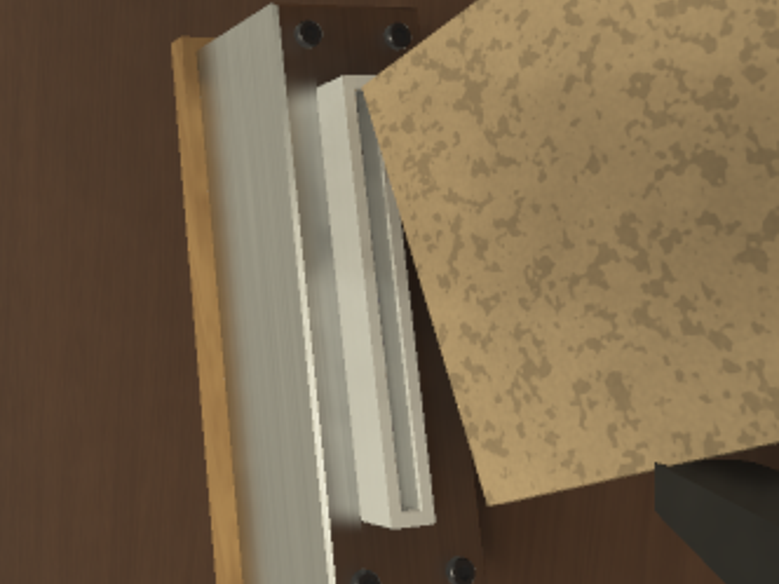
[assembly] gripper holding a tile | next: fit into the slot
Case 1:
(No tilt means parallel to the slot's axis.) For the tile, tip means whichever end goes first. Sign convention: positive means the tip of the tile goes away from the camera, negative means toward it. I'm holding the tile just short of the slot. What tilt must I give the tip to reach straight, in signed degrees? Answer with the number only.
10
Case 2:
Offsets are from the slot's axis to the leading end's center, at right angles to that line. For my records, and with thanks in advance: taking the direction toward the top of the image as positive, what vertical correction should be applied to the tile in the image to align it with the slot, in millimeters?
-1.5 mm
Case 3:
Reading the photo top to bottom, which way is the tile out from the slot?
Toward the top
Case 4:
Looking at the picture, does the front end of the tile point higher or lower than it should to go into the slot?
lower
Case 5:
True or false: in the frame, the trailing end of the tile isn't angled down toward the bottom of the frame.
True
